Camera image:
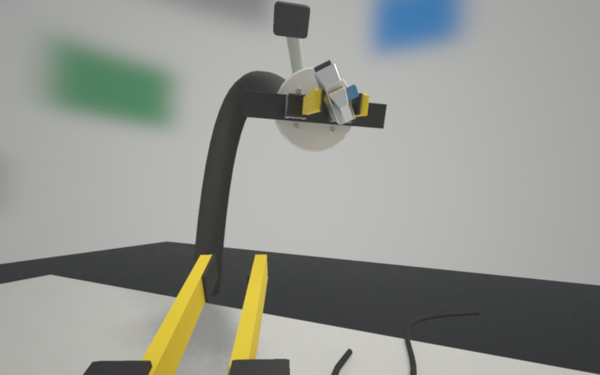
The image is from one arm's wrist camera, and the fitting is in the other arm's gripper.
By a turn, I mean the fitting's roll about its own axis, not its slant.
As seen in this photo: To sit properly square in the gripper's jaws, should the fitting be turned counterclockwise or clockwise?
Clockwise
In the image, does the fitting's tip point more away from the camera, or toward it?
Toward
